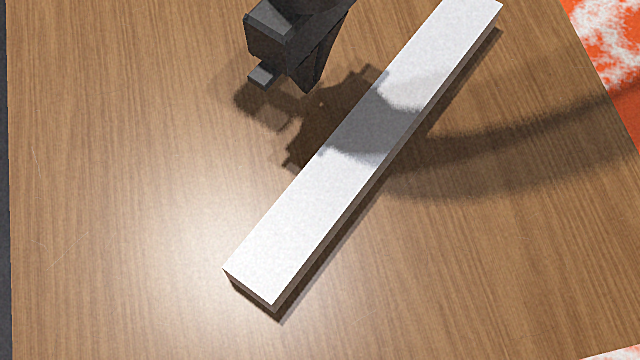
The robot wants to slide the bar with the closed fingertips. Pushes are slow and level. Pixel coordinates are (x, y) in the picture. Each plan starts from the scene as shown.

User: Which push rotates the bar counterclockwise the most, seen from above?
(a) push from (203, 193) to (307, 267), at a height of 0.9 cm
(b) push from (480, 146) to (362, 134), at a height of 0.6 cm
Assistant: (a)

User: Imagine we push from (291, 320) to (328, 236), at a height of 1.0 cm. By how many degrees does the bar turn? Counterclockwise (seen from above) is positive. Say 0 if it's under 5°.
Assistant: 0

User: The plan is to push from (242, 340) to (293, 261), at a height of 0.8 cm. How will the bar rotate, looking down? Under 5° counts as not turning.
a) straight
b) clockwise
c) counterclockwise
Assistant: a
